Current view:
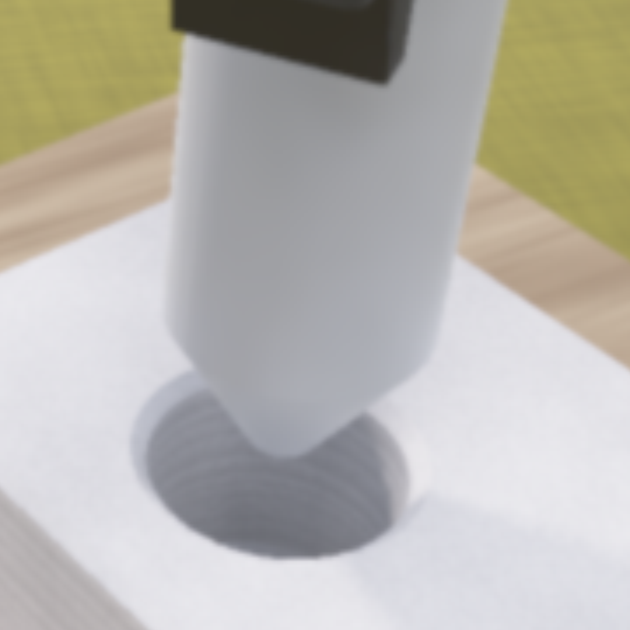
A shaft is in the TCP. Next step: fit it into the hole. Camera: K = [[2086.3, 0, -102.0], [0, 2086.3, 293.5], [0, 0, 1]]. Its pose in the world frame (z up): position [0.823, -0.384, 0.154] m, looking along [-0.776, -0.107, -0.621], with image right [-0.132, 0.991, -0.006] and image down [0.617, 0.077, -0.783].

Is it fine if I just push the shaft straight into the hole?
Yes. It's lined up and straight, so slide it straight in.
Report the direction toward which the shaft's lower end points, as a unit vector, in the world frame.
[0.00, 0.00, -1.00]
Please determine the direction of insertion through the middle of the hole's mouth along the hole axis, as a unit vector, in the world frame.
[0.00, 0.00, -1.00]
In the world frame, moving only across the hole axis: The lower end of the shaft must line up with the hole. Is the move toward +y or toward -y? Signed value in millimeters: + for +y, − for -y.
+0.1
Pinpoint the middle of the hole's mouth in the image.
(279, 453)
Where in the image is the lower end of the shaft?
(281, 434)
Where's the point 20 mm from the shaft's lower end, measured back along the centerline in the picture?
(303, 283)
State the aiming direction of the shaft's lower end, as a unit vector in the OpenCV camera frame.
[0.01, 0.78, 0.62]
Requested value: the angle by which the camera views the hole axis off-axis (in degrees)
48
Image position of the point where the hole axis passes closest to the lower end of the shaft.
(282, 434)
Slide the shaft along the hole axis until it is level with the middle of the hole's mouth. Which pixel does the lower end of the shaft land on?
(278, 453)
